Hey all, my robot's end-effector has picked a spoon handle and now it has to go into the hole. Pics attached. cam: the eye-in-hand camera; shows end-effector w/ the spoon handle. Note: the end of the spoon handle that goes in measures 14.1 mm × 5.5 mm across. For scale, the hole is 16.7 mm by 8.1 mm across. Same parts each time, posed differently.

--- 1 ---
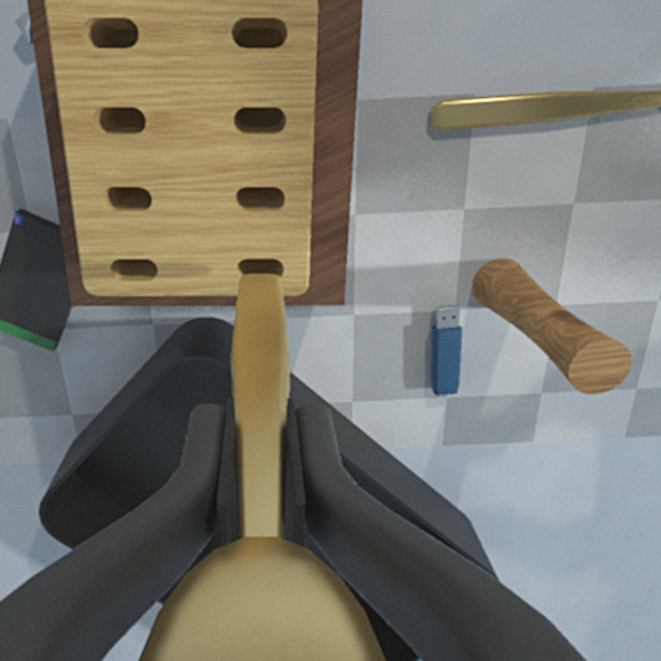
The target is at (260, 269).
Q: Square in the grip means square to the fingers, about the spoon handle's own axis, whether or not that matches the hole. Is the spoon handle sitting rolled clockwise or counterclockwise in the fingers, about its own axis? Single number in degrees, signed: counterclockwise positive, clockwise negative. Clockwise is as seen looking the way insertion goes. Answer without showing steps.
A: 0

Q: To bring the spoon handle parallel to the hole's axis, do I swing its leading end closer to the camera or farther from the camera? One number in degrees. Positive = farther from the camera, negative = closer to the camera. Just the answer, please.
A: 0

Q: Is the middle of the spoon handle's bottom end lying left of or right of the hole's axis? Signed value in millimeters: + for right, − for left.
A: 0.0
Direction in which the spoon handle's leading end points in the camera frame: [-0.01, -0.39, 0.92]
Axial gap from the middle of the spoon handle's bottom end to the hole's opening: 9.9 mm

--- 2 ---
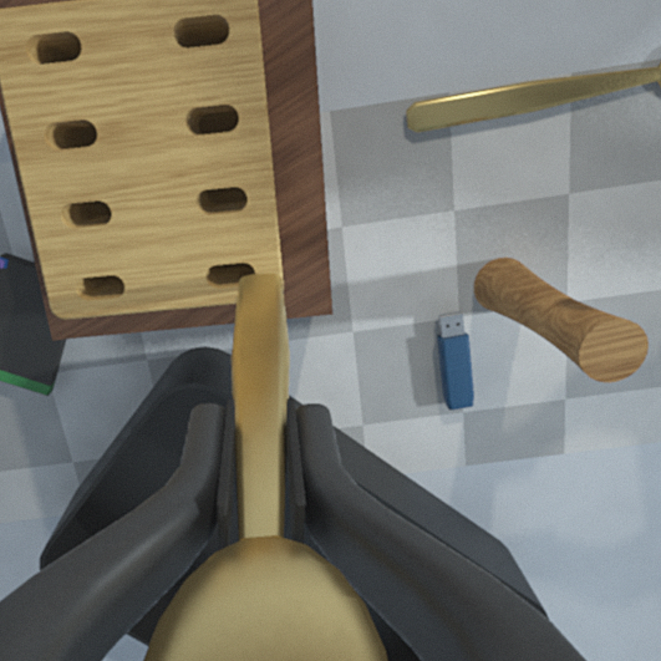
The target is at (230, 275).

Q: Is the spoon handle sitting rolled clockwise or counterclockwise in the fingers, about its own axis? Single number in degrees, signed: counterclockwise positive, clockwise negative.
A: 6

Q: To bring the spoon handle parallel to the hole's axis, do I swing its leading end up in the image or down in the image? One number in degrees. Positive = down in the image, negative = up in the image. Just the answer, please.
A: 6

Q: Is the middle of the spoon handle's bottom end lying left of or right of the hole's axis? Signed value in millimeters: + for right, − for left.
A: 9.9
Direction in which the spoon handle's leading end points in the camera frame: [-0.01, -0.39, 0.92]

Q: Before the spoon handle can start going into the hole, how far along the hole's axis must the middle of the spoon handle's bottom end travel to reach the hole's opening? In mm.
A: Hard to tell from nearly end-on: about 0 to 12 mm. A look from the side would help.

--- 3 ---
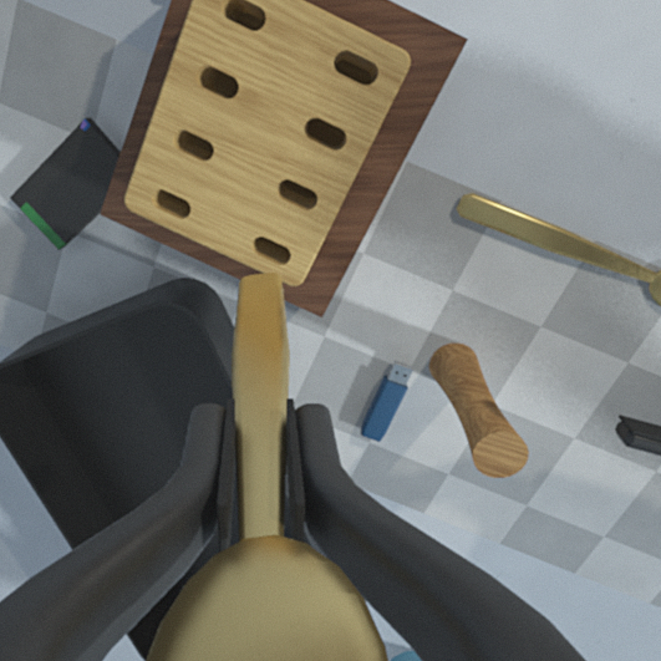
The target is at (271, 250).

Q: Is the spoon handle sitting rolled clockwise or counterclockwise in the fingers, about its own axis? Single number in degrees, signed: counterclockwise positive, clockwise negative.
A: 9

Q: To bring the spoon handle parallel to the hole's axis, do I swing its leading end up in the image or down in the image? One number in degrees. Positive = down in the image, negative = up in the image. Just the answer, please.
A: 3

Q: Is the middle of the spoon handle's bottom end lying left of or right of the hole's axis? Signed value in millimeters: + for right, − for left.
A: 0.3
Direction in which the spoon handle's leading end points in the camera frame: [-0.01, -0.39, 0.92]

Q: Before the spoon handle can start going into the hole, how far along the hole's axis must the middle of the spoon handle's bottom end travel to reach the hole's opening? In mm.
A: Hard to tell from nearly end-on: about 32 to 56 mm. A look from the side would help.

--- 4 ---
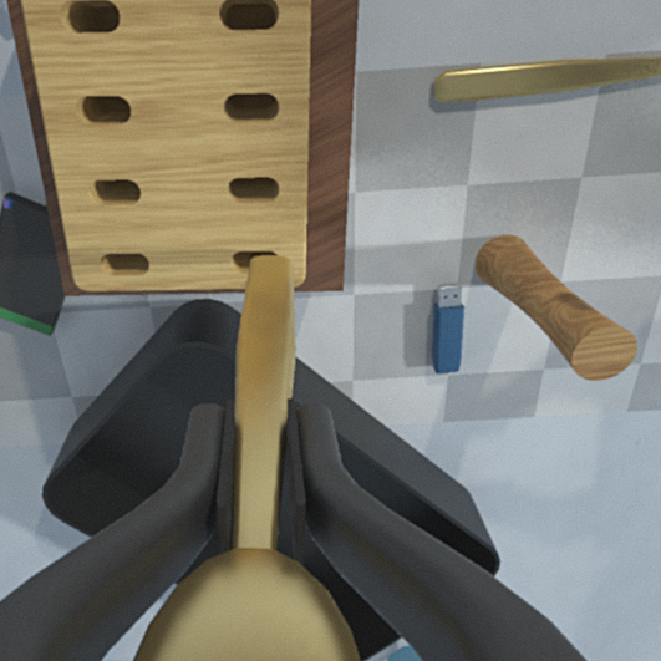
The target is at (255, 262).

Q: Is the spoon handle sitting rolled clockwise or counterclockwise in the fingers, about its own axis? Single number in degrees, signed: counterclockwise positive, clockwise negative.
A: 0

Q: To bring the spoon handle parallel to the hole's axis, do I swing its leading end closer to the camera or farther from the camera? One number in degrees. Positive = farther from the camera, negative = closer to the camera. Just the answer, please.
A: 0

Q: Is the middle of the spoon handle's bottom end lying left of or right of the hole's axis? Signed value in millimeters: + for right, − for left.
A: 5.4
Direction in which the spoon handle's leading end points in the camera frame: [0.03, -0.46, 0.89]
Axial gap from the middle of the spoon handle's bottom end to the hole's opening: 5.1 mm

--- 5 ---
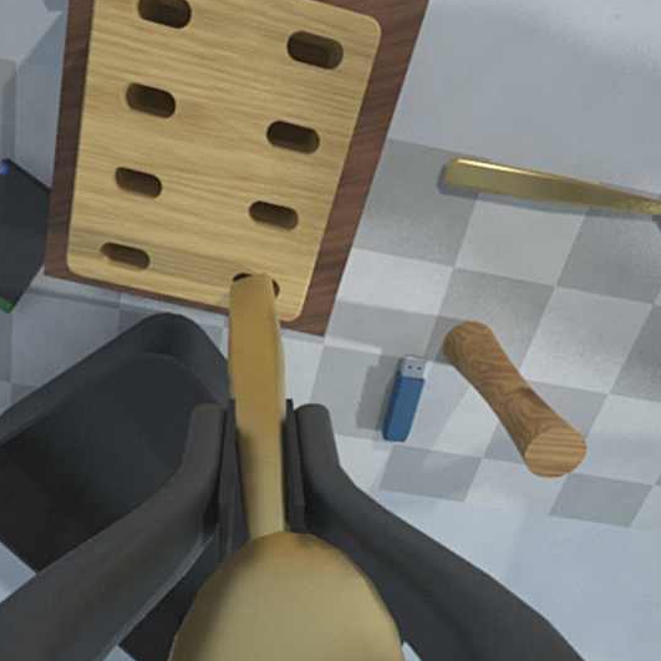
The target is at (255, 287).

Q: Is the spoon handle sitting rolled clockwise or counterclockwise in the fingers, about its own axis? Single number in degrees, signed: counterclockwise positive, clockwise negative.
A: 18

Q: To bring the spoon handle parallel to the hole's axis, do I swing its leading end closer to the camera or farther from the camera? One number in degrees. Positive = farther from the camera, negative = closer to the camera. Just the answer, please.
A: -1

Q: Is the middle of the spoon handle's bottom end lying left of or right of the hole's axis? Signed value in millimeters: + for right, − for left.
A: -1.7
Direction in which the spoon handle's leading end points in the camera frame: [-0.04, -0.39, 0.92]
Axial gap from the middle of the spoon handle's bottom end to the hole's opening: 0.3 mm

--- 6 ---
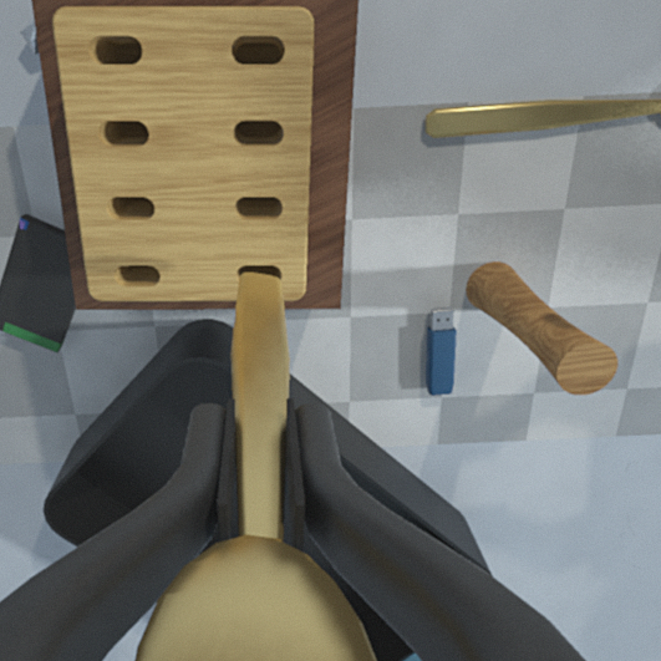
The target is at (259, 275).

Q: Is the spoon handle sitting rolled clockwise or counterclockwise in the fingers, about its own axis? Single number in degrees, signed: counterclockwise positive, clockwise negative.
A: -10

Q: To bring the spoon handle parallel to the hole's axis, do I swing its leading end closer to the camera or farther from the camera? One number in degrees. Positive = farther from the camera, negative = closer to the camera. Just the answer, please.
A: 0

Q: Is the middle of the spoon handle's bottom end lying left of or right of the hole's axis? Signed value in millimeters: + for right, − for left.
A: 0.4
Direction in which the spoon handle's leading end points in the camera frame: [-0.01, -0.39, 0.92]
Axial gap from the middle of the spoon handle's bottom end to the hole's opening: 16.1 mm

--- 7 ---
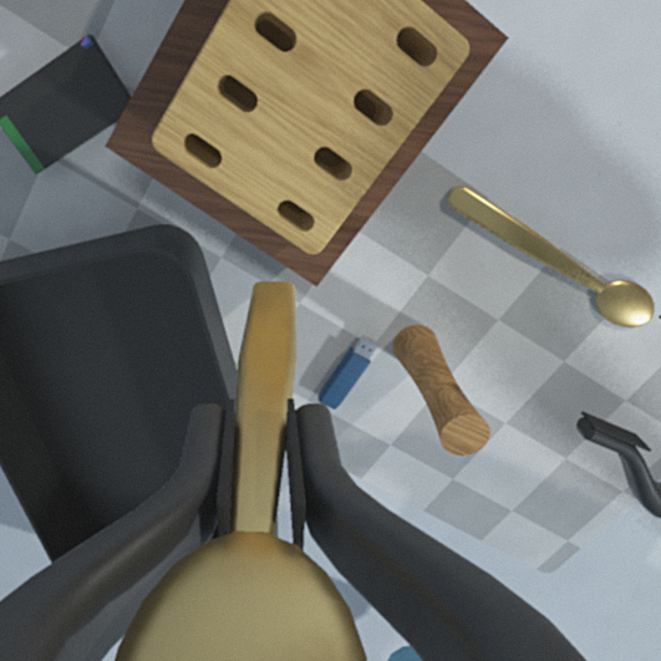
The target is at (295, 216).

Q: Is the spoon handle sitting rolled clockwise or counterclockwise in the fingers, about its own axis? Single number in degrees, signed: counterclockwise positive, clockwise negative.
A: 0

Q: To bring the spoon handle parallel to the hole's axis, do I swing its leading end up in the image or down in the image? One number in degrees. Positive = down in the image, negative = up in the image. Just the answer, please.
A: -2

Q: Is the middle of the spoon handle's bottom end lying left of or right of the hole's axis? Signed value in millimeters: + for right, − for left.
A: -9.2
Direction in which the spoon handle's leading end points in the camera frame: [0.04, -0.37, 0.93]

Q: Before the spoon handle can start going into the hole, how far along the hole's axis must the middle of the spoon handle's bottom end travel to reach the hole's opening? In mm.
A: Hard to tell from nearly end-on: about 36 to 60 mm. A look from the side would help.

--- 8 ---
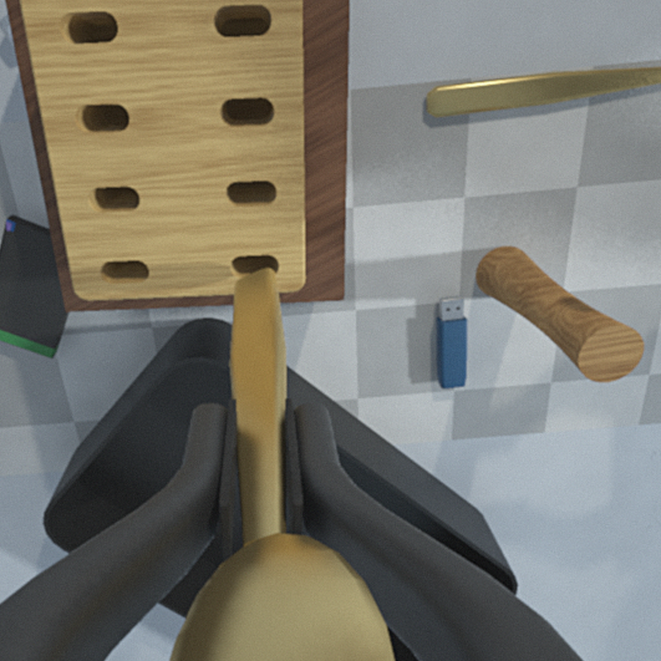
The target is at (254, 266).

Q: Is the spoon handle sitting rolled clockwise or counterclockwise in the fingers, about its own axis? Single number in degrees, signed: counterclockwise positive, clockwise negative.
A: 23

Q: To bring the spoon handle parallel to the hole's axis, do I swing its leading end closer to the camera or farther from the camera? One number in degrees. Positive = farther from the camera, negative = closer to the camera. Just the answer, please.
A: 0

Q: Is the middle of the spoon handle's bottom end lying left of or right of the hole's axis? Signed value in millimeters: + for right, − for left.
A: 0.2
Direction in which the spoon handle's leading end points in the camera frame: [-0.03, -0.40, 0.92]
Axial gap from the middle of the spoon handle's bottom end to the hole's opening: 4.6 mm
